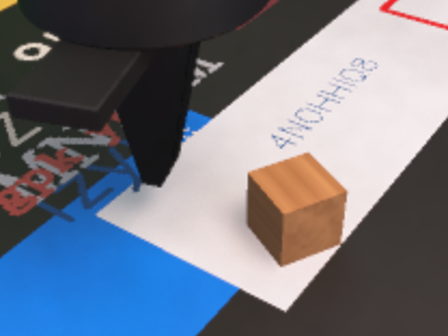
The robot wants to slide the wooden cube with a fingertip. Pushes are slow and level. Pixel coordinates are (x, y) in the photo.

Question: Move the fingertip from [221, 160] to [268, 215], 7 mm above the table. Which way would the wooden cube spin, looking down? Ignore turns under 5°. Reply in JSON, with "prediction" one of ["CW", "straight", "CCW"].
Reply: {"prediction": "CCW"}
